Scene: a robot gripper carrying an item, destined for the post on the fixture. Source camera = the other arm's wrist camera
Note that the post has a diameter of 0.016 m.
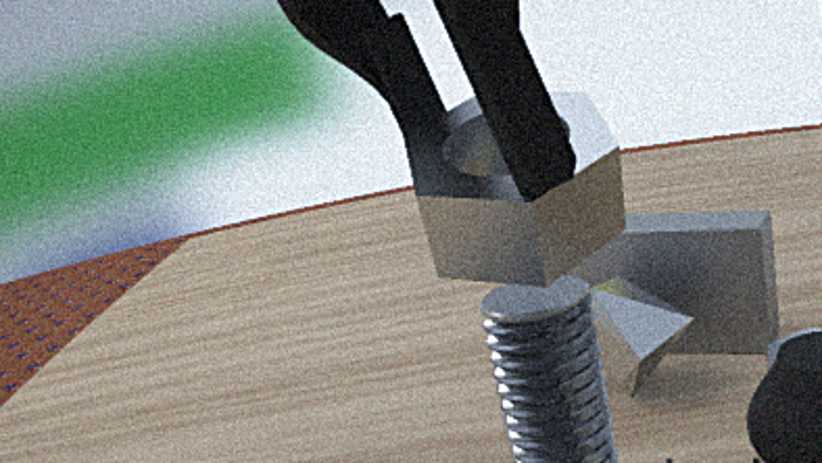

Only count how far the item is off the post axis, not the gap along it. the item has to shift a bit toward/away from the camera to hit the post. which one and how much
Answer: toward, 2.8 mm
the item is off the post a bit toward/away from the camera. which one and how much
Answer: away, 2.8 mm
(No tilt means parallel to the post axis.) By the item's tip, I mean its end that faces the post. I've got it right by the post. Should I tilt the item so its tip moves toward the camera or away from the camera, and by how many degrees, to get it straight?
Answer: Tip toward the camera, 22°
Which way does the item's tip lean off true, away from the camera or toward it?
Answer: Away
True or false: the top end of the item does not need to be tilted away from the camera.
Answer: False
